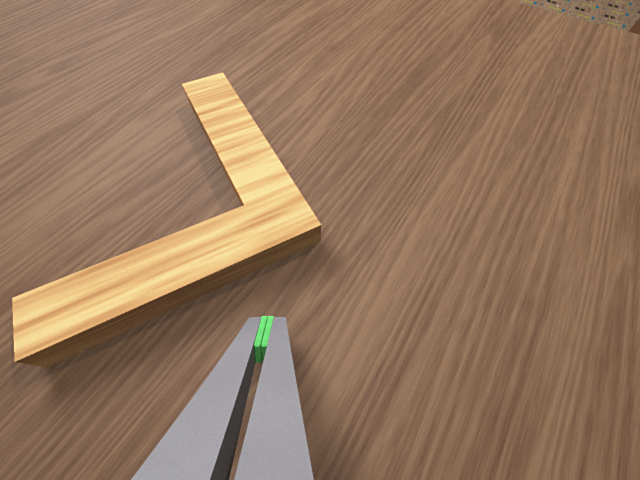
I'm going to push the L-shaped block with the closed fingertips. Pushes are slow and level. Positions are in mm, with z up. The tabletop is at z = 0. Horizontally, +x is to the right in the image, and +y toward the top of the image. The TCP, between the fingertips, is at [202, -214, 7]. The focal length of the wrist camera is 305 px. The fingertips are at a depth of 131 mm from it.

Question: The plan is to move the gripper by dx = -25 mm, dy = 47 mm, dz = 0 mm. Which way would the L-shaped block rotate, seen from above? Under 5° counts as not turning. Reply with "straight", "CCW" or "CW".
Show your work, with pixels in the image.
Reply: The push goes from [268, 323] to [227, 231].
In the image, it goes mostly up.
The center of mass is at [211, 198].
The push's line passes through the center of mass.
Pushing up, through the center of mass, slides it with almost no turn.
Answer: straight
